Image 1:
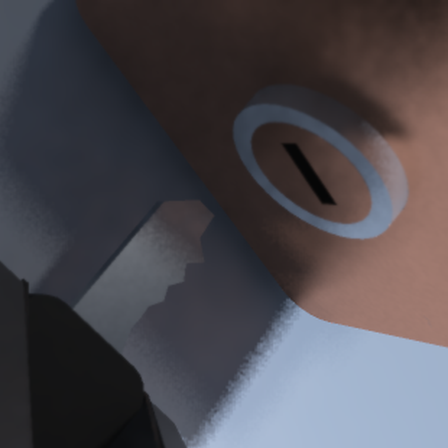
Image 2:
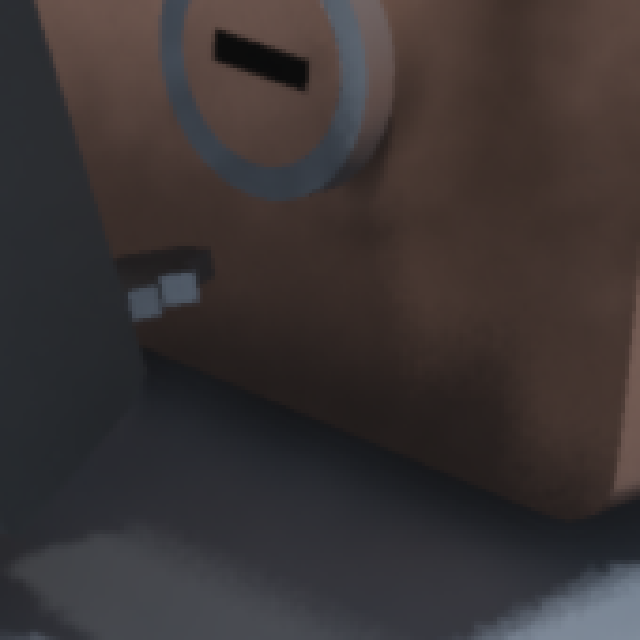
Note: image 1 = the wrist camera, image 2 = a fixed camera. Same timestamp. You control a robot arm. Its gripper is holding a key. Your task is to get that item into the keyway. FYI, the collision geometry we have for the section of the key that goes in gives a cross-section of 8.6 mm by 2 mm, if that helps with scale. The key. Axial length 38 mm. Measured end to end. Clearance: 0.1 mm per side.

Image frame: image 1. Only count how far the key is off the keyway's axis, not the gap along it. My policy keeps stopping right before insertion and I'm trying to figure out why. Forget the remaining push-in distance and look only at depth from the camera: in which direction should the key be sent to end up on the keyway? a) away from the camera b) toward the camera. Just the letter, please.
b
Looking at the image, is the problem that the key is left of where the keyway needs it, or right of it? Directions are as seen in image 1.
It's left of it.
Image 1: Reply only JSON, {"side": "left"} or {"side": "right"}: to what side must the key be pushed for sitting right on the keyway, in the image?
{"side": "right"}
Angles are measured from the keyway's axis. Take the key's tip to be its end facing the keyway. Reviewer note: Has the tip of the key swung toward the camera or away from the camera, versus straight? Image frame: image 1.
The tip has swung 5.2° toward the camera.
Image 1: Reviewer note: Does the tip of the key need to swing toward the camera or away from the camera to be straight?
The tip needs to swing 5.2° away from the camera.
